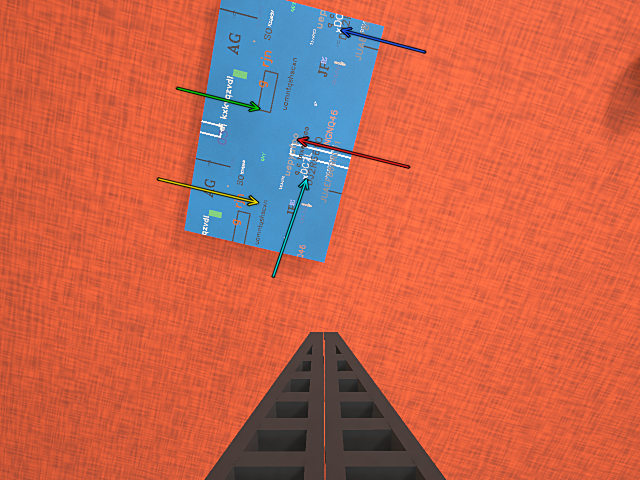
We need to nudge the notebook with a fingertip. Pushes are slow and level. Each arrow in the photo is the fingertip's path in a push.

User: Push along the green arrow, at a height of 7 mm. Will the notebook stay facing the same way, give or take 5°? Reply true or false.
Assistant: false
